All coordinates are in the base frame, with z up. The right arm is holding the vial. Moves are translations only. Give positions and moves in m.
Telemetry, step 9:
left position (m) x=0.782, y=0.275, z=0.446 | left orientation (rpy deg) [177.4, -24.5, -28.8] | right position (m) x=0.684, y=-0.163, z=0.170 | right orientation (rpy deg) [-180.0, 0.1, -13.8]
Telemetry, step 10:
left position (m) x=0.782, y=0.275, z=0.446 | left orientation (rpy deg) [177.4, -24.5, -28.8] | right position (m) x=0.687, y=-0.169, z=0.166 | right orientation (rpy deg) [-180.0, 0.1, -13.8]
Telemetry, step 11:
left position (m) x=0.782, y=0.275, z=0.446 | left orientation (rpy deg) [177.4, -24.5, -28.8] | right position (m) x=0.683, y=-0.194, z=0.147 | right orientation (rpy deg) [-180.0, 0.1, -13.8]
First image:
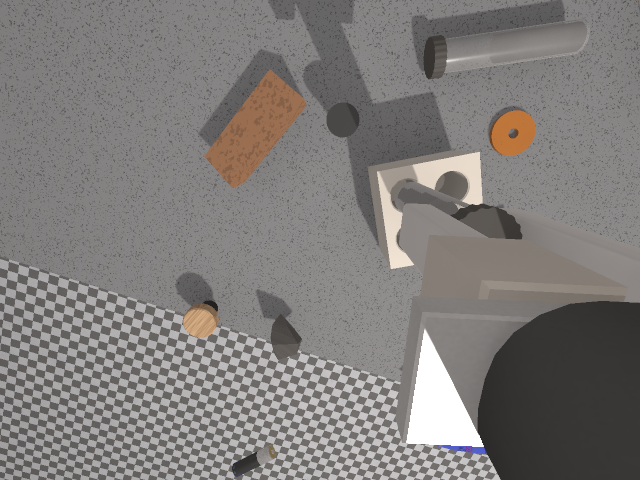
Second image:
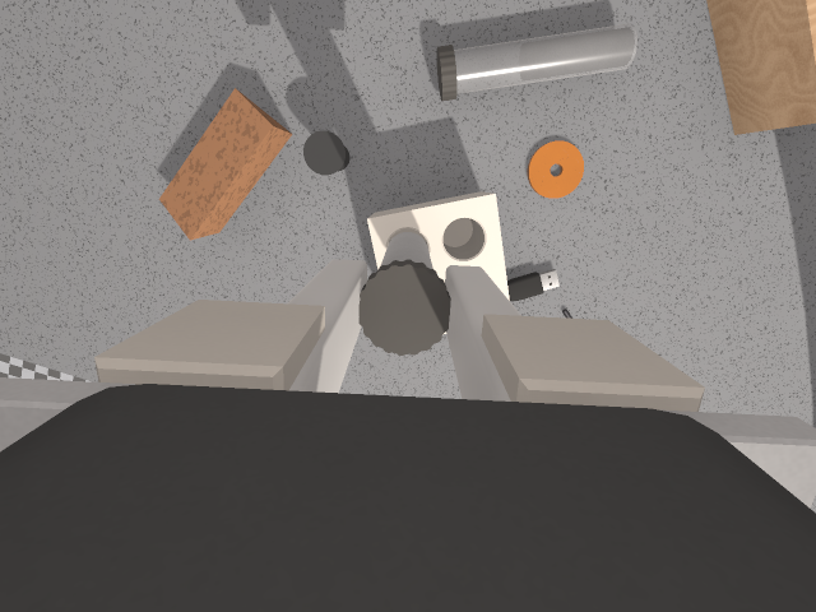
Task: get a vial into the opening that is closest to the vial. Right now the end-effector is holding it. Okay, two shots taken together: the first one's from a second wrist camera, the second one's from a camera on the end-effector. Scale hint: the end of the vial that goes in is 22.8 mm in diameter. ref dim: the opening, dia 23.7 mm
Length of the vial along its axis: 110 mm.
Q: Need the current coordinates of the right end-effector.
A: x=0.683, y=-0.194, z=0.147
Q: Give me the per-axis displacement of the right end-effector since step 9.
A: x=-0.001, y=-0.031, z=-0.023
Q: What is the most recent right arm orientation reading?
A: [-180.0, 0.1, -13.8]
